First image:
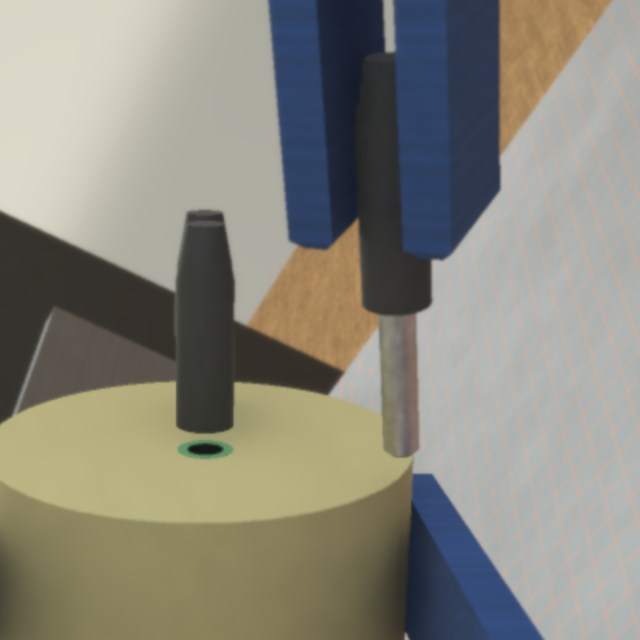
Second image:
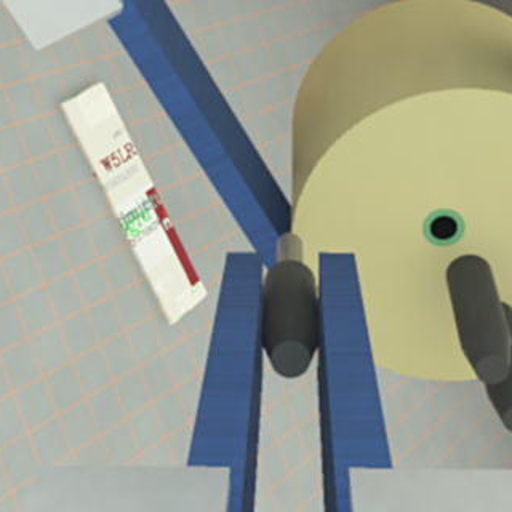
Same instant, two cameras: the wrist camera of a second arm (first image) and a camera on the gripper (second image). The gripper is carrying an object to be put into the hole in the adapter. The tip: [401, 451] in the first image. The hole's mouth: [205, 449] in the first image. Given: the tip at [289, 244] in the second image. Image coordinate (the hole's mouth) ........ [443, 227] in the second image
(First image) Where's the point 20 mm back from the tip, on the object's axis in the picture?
[396, 284]
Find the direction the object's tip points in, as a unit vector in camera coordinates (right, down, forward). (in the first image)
[0.09, 0.91, 0.41]
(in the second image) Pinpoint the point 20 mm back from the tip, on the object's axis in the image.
[289, 289]
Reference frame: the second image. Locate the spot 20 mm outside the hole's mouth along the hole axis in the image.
[459, 296]
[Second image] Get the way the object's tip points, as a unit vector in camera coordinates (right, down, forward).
[0.01, -0.22, 0.97]
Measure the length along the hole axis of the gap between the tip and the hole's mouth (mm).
3.3
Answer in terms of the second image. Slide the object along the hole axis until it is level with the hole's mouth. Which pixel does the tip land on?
[289, 233]
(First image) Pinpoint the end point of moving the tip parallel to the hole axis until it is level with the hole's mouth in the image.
[400, 479]
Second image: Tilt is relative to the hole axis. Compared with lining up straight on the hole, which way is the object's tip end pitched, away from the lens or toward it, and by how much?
Away from the lens, 11°
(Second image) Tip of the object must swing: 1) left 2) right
2
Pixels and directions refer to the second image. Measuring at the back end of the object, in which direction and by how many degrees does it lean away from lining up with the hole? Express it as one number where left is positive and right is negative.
-2°
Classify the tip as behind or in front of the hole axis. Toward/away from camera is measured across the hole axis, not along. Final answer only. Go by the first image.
in front
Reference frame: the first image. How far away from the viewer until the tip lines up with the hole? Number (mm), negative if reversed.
8.2
